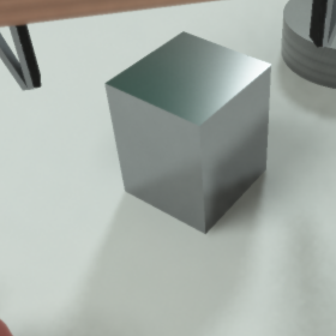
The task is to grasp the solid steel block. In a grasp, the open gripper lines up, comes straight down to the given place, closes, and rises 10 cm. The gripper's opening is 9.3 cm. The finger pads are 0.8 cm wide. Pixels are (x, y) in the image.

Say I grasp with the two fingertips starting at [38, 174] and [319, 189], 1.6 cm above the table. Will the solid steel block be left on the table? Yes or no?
Yes
